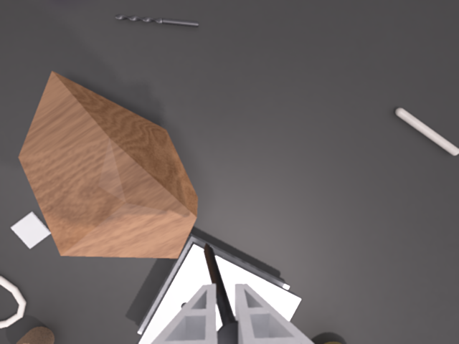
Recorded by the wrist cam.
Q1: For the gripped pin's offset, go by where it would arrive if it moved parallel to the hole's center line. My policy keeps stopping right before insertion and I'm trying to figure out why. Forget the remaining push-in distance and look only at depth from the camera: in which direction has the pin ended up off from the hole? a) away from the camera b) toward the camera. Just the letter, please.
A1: b
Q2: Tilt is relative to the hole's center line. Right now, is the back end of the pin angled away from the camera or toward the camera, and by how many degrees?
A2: Away from the camera, 12 degrees
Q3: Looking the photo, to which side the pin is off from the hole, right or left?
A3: Right
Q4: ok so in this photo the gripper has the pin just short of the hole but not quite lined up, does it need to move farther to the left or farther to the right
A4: farther to the left
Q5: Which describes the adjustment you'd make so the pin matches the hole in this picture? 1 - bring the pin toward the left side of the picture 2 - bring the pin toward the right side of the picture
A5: 1
